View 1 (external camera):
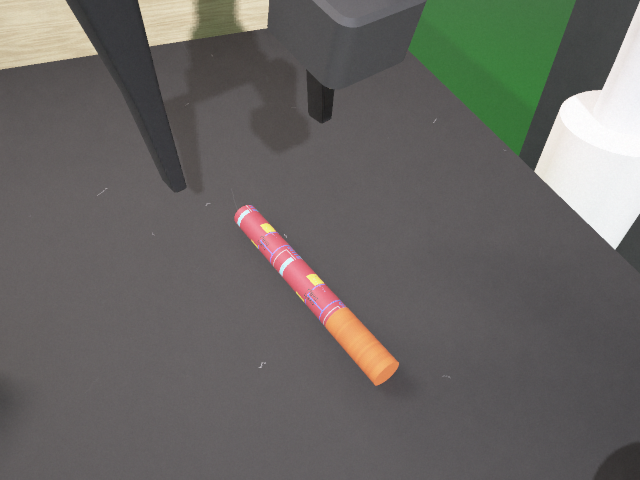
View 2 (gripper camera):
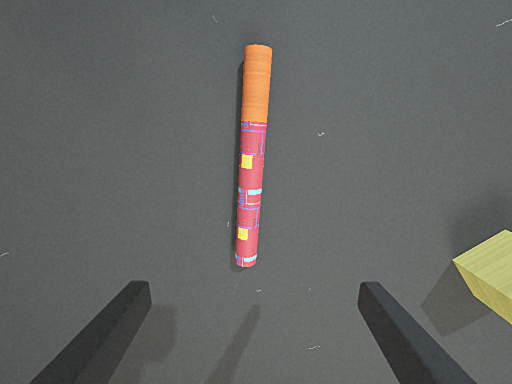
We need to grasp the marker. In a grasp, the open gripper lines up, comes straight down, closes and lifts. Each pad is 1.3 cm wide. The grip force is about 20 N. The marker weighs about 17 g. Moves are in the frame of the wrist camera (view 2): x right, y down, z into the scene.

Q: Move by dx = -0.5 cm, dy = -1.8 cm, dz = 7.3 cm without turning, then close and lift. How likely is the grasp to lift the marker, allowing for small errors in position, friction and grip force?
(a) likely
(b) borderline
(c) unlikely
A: b

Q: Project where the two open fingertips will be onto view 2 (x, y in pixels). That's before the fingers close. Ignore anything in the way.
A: (192, 220) and (303, 221)

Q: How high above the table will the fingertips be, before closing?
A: 0.9 cm
